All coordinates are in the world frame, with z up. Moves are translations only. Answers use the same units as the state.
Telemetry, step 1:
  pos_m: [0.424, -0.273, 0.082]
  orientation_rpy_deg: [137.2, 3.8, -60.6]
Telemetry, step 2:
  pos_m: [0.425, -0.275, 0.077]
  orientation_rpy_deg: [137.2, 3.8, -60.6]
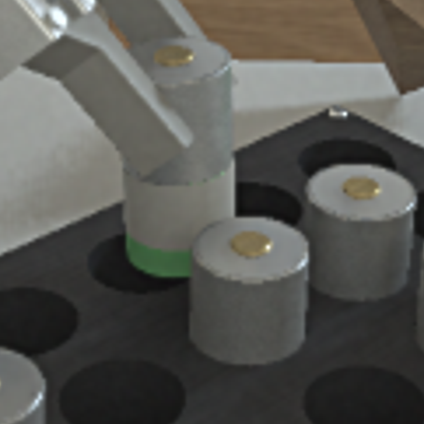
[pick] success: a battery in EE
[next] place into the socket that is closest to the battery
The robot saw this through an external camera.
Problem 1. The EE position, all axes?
[0.425, -0.275, 0.077]

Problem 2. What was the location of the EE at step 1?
[0.424, -0.273, 0.082]

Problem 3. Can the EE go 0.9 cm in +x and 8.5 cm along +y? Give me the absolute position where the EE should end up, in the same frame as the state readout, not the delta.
[0.434, -0.190, 0.077]
